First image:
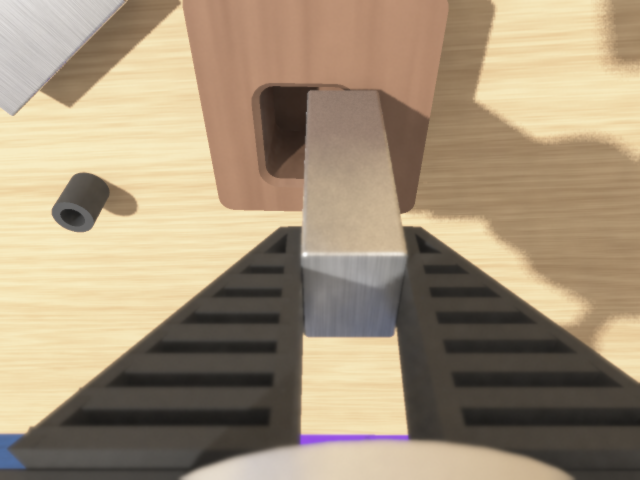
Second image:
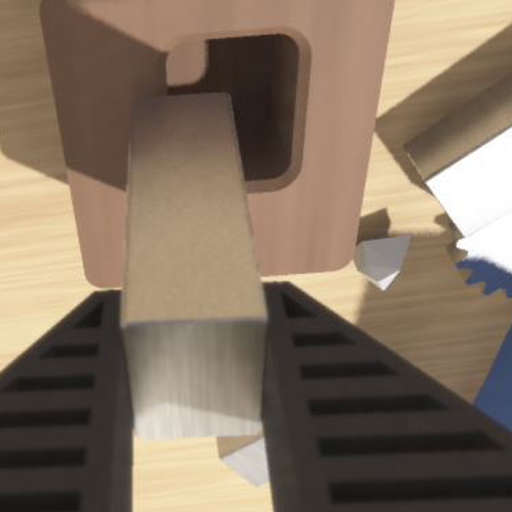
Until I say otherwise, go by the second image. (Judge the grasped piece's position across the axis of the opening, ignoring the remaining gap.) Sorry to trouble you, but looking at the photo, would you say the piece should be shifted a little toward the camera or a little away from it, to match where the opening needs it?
toward
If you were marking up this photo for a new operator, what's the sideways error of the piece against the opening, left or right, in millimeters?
Left, 11.4 mm
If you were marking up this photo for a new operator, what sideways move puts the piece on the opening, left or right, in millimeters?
Right, 11.4 mm
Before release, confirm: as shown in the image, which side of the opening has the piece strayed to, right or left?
Left
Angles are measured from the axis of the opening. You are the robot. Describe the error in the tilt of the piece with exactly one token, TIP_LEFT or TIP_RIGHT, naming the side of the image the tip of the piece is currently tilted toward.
TIP_RIGHT
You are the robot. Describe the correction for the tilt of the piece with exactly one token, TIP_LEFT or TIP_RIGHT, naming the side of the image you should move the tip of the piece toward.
TIP_LEFT
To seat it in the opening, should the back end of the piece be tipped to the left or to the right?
right
